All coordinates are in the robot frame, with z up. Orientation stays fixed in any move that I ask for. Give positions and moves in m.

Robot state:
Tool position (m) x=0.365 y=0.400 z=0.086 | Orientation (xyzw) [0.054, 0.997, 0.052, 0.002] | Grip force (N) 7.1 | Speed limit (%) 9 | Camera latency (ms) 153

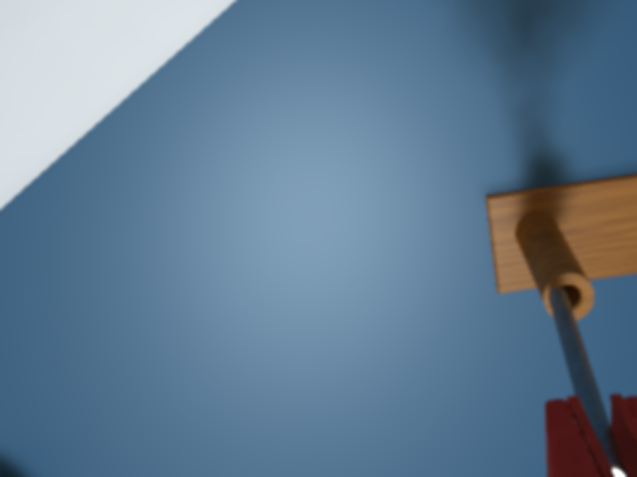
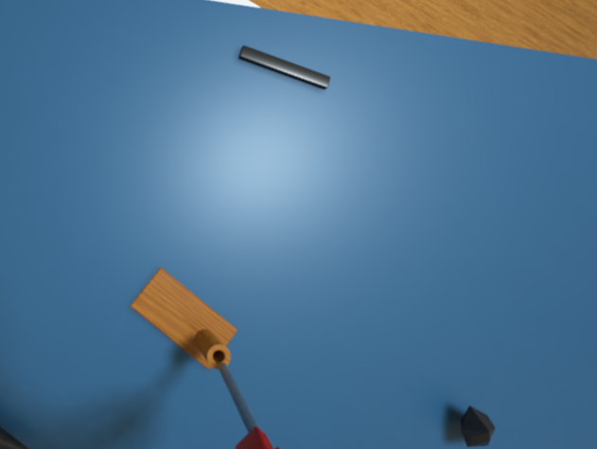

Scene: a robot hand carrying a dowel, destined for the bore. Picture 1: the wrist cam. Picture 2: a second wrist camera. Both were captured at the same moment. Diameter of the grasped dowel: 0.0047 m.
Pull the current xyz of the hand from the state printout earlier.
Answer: x=0.365 y=0.400 z=0.086
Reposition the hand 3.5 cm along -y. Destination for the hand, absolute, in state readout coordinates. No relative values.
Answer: x=0.365 y=0.365 z=0.086
